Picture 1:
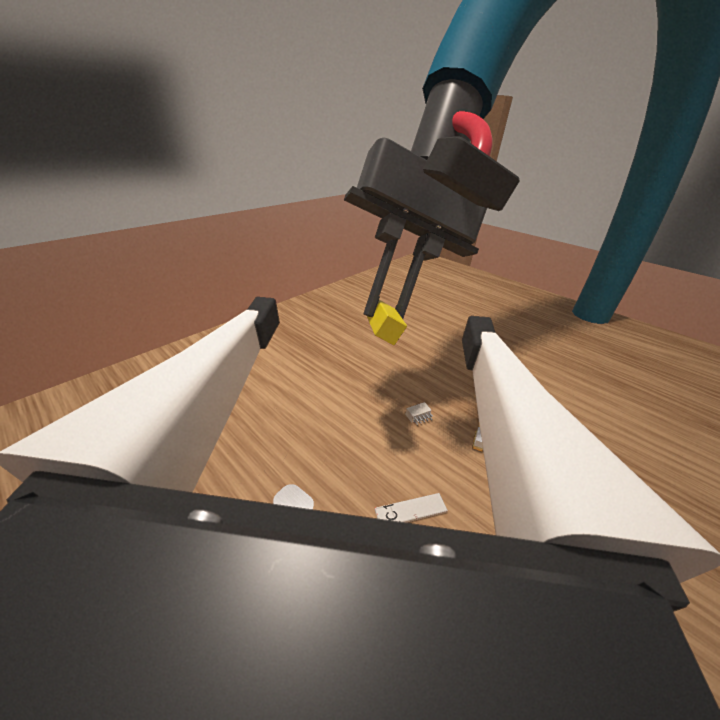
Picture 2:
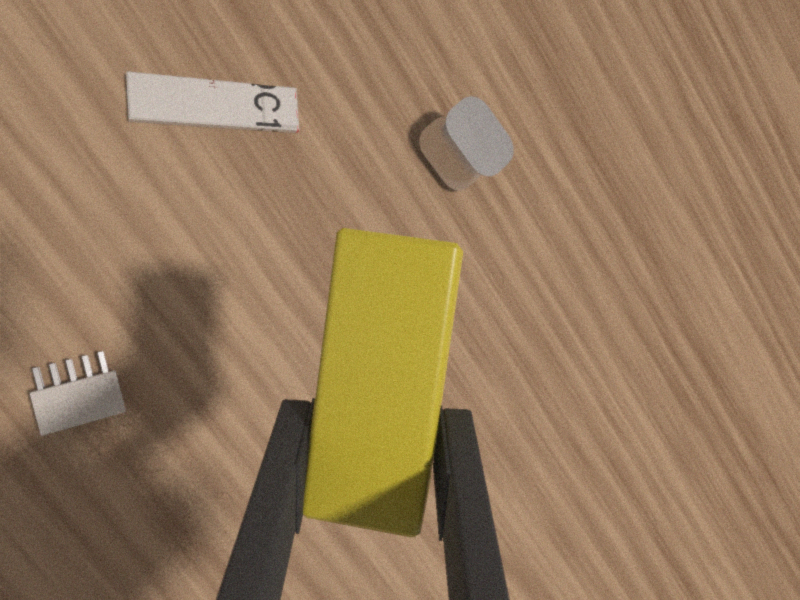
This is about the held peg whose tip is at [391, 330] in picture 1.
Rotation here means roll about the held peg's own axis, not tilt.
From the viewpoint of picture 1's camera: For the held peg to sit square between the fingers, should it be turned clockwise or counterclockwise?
counterclockwise
